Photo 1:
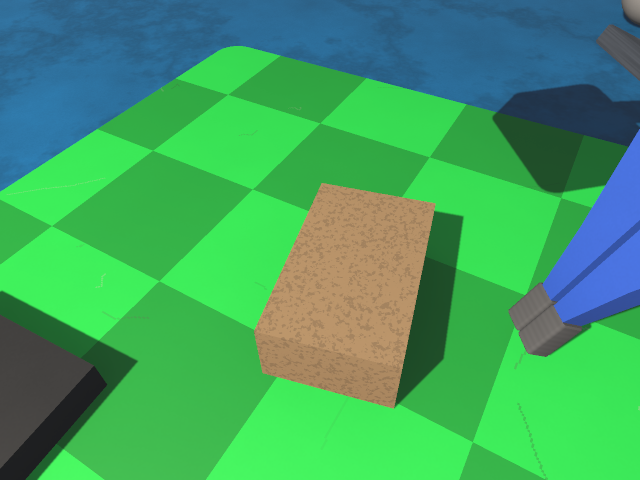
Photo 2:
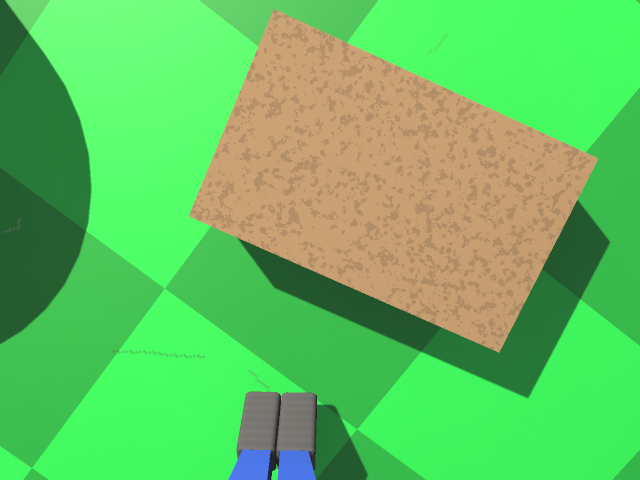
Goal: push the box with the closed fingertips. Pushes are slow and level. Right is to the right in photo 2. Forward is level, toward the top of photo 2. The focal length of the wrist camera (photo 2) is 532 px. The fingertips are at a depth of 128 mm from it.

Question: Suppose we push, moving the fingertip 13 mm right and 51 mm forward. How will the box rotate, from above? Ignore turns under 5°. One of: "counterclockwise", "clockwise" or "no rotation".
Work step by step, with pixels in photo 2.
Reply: The push goes from (281, 403) to (334, 192).
In photo 2, it goes mostly up.
The center of mass is at (384, 185).
The push's line passes left of the center of mass.
Pushing up, left of the center of mass, turns it clockwise.
Answer: clockwise

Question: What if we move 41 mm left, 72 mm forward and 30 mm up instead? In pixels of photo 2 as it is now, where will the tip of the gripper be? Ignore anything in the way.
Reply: (17, 73)

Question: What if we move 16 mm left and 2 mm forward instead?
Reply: (213, 393)
